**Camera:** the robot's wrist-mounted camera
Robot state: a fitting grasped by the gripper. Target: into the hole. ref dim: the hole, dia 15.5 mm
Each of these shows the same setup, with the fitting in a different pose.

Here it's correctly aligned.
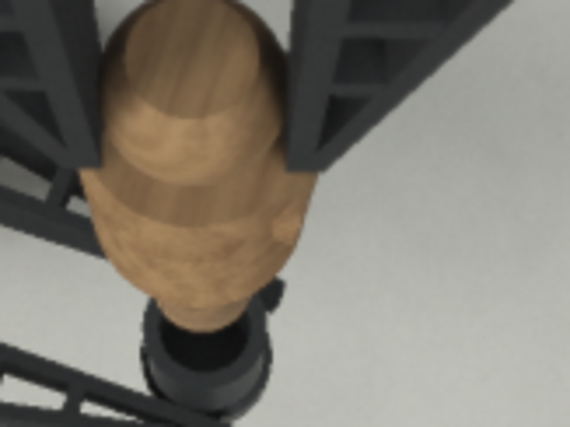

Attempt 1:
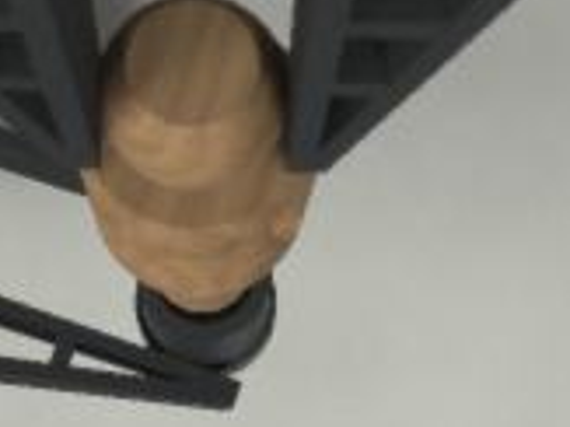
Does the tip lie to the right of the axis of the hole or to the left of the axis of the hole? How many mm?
0.1 mm left

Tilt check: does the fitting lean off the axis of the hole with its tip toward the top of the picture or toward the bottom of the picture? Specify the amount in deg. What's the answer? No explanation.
0°

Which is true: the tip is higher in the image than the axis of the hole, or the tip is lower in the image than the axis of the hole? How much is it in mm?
0.0 mm
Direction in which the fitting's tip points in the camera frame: [0.00, 0.30, 0.95]

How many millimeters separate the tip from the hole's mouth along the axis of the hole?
Hard to tell from nearly end-on: about 0 to 25 mm. A look from the side would settle it.

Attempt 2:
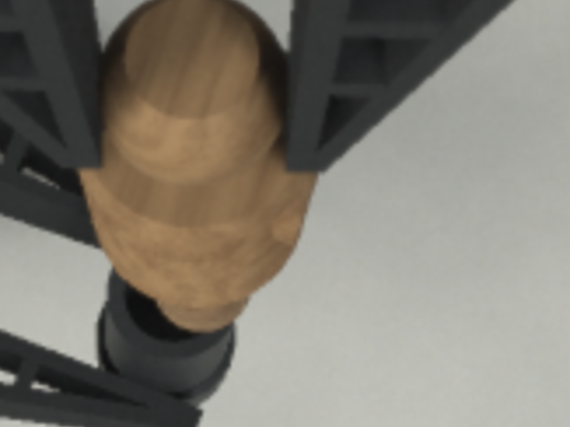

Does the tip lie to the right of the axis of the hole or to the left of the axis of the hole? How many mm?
4.2 mm right

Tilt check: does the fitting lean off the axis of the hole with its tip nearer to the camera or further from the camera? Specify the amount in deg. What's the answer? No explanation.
4° further

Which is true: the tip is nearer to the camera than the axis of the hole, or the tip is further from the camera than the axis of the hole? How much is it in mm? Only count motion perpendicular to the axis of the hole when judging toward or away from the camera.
1.3 mm nearer
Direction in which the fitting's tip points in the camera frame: [0.00, 0.34, 0.94]
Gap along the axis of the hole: 11.9 mm

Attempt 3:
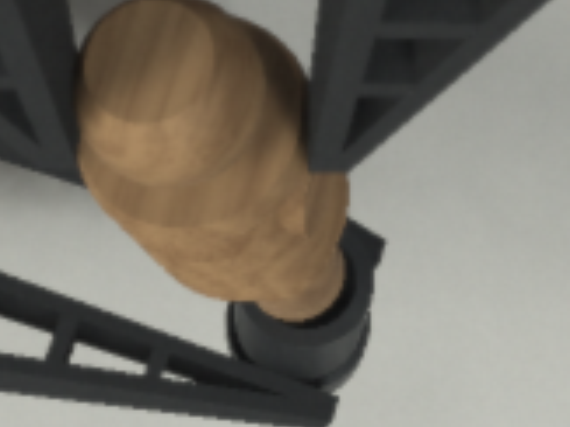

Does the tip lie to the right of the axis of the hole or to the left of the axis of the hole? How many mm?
1.6 mm left

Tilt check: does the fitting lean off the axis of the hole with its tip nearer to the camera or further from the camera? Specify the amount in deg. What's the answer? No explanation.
6° further

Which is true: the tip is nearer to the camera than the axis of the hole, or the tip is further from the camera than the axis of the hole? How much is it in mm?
0.5 mm nearer
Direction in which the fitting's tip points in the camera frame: [0.21, 0.31, 0.93]
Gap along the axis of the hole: 4.2 mm

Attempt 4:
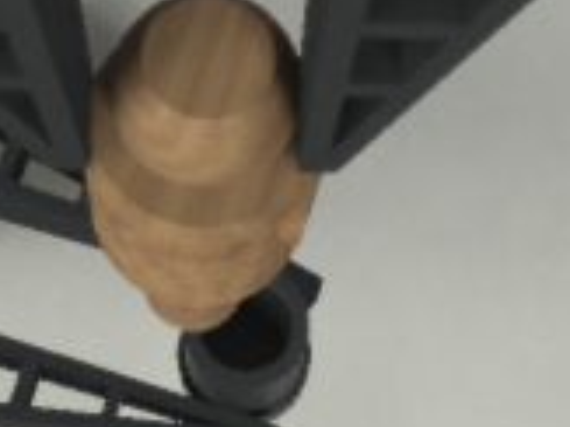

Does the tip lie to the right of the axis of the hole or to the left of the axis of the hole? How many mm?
8.4 mm left

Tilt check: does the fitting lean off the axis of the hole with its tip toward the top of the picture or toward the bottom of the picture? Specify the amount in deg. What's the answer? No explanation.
0°

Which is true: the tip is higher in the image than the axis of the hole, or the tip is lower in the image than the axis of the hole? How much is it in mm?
0.7 mm higher
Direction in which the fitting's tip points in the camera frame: [-0.03, 0.34, 0.94]

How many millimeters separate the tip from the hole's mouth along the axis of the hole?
Hard to tell from nearly end-on: about 18 to 45 mm. A look from the side would settle it.

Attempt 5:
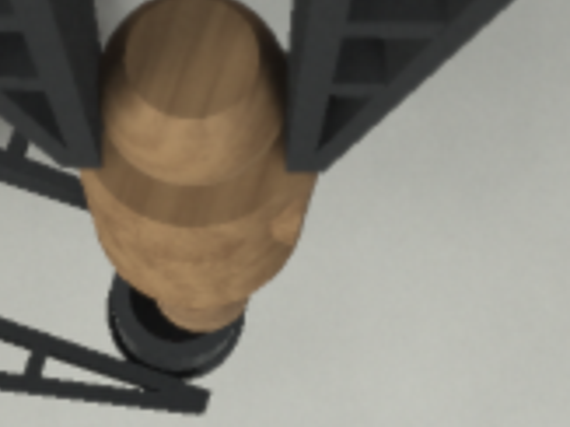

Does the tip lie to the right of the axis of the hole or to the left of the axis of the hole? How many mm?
3.6 mm right

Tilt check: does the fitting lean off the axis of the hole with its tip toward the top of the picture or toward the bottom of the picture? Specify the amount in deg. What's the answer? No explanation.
7° down

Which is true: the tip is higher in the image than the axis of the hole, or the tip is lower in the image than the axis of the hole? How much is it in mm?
0.2 mm lower
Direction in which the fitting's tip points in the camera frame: [0.00, 0.34, 0.94]

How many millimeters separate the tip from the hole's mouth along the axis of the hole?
Hard to tell from nearly end-on: about 6 to 31 mm. A look from the side would settle it.

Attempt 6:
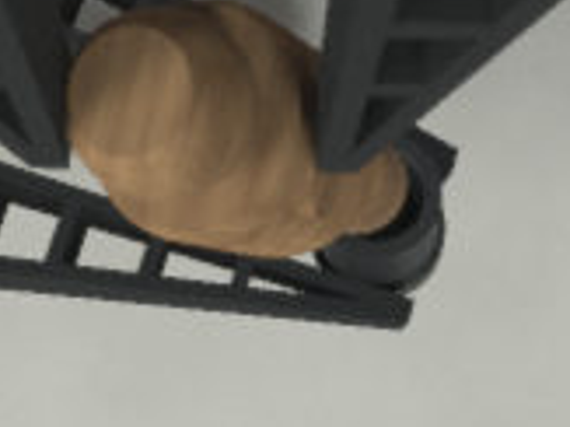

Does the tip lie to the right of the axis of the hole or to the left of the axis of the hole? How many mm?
2.8 mm left

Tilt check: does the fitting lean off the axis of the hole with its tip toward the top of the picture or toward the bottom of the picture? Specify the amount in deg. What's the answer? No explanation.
8° up

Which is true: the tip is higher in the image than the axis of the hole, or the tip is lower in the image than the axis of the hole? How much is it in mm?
3.2 mm lower
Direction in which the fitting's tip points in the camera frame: [0.34, 0.13, 0.93]

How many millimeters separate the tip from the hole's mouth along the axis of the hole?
Hard to tell from nearly end-on: about 11 to 37 mm. A look from the side would settle it.

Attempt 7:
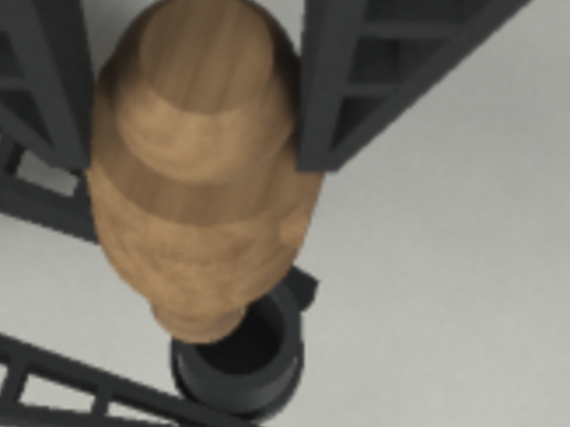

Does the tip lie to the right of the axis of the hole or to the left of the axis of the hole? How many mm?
6.2 mm left

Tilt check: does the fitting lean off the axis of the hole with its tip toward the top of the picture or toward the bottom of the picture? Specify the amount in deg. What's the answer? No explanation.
2° down

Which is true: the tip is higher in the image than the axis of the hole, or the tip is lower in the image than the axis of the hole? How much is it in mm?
0.4 mm higher
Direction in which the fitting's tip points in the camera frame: [-0.02, 0.36, 0.93]

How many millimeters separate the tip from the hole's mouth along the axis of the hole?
Hard to tell from nearly end-on: about 15 to 41 mm. A look from the side would settle it.
